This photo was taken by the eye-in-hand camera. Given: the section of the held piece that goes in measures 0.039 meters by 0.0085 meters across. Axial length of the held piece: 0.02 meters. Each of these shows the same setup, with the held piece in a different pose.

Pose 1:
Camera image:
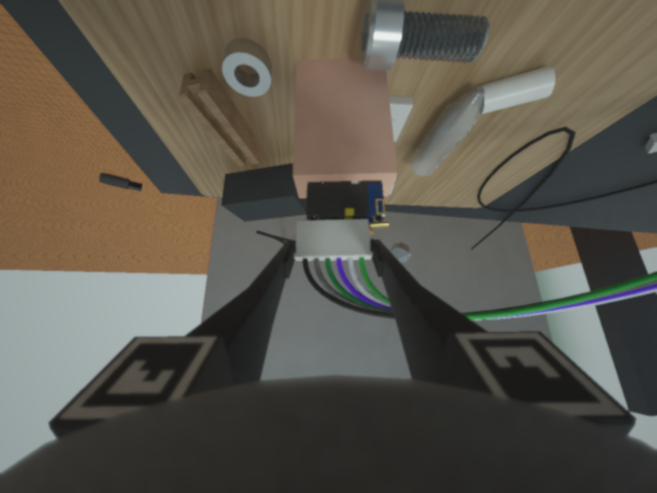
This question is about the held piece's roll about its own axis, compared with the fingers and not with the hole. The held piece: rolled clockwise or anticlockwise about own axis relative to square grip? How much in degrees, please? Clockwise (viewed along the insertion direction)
0°
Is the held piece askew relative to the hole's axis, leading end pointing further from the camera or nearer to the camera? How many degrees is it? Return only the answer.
0°
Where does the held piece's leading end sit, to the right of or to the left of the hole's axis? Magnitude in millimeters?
Left, 7.2 mm
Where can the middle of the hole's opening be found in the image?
[345, 220]
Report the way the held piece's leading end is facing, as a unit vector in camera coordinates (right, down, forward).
[-0.01, -0.96, 0.30]

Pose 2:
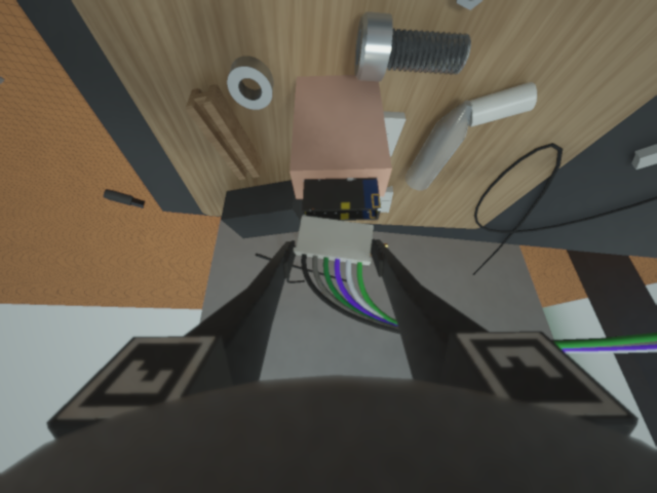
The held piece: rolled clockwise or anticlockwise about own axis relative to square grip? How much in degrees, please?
Anticlockwise, 1°
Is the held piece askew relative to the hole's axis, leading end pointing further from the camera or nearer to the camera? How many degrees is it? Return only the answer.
Nearer, 10°
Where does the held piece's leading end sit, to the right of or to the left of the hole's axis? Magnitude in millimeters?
Left, 2.4 mm
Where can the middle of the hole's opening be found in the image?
[341, 215]
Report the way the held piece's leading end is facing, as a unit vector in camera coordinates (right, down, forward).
[0.15, -0.96, 0.25]
